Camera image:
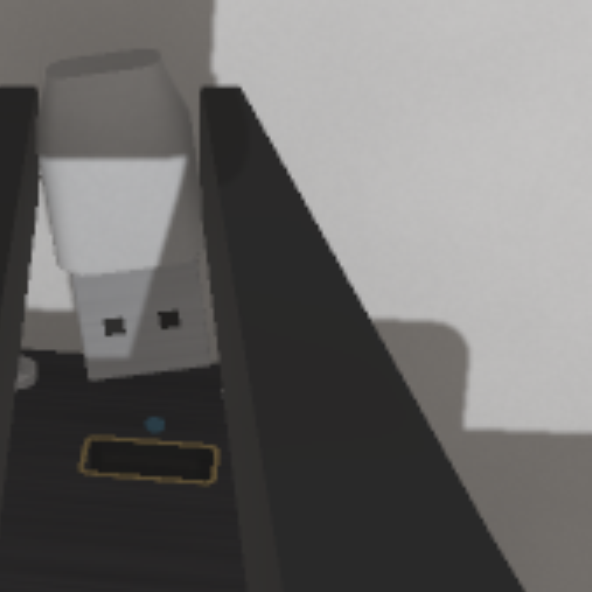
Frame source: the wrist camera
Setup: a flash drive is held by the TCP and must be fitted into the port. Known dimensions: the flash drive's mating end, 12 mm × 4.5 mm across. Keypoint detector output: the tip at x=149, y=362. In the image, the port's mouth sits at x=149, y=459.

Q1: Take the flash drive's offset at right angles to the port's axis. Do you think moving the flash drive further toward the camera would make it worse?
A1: No
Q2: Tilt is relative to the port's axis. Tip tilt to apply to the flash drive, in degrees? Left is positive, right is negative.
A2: +8°
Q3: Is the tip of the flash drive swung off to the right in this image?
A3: Yes.
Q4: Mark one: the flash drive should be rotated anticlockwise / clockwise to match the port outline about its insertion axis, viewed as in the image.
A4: clockwise
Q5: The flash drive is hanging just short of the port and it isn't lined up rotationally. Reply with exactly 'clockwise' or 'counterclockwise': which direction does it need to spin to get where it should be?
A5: clockwise
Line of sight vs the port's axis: 53 deg
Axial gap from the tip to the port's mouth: 10.4 mm
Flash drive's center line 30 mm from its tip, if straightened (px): x=151, y=77
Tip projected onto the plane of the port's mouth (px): x=148, y=451
